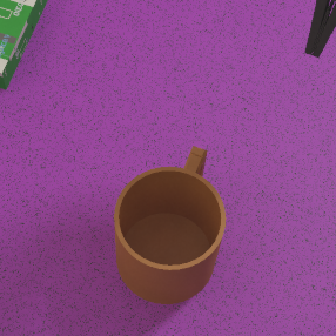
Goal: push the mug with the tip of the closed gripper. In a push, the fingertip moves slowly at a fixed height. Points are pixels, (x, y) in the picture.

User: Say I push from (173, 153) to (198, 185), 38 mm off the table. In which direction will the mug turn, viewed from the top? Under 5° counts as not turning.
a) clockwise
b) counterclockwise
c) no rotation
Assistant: a
